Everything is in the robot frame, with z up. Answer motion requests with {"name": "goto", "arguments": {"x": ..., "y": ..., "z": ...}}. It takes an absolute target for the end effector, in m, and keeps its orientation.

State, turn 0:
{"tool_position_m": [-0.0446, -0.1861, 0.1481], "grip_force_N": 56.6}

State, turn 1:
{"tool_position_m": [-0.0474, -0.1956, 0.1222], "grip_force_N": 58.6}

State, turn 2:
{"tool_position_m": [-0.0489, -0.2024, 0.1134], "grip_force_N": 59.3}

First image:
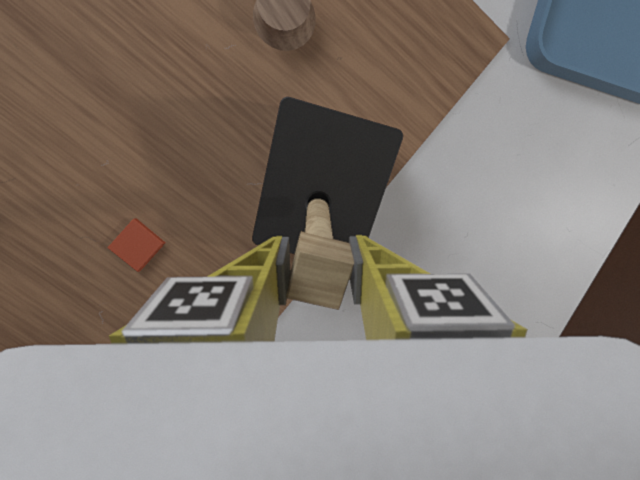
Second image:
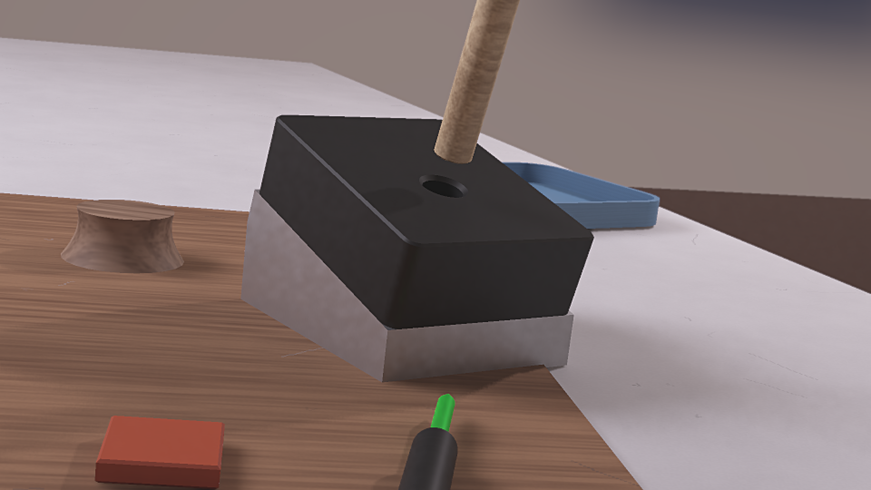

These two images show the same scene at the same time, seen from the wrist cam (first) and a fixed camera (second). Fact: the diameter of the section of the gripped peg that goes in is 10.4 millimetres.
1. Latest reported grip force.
59.3 N
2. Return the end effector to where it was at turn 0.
{"name": "goto", "arguments": {"x": -0.0446, "y": -0.1861, "z": 0.1481}}
